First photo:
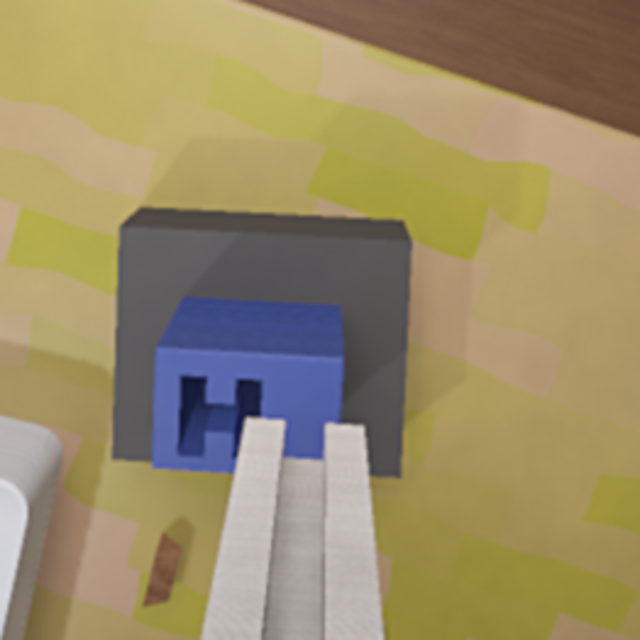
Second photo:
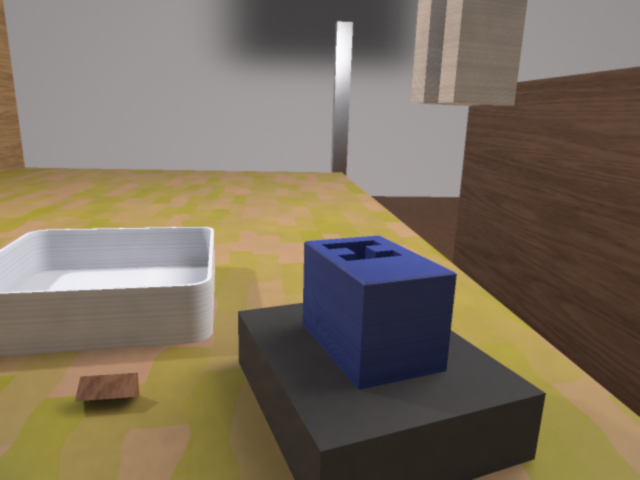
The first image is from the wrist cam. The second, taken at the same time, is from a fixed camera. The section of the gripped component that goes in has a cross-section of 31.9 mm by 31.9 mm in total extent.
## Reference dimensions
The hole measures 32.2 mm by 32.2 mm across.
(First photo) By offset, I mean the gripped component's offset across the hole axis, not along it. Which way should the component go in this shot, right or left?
It should go left.
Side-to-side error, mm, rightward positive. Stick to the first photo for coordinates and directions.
29 mm
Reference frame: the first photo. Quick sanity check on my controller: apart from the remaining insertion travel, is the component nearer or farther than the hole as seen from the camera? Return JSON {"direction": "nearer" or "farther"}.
{"direction": "nearer"}
